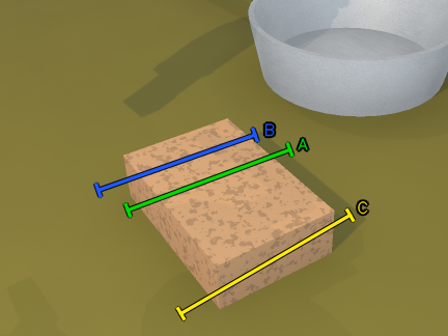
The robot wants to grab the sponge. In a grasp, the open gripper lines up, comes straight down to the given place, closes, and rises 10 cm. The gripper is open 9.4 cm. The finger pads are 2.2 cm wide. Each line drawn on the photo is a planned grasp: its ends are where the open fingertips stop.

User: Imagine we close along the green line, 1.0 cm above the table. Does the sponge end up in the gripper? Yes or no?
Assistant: Yes
